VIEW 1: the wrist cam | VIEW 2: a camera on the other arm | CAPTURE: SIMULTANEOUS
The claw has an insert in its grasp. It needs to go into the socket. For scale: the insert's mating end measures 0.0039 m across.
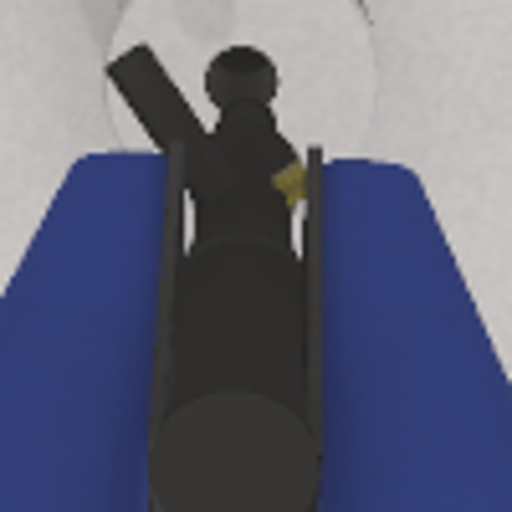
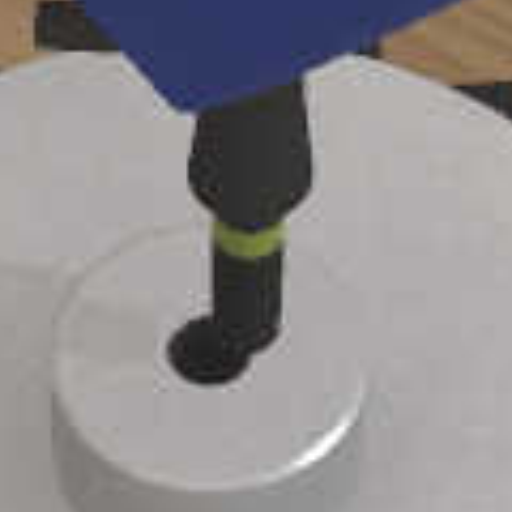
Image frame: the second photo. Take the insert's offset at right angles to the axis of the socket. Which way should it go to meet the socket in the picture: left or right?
Left

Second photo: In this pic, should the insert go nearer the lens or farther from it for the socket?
Farther
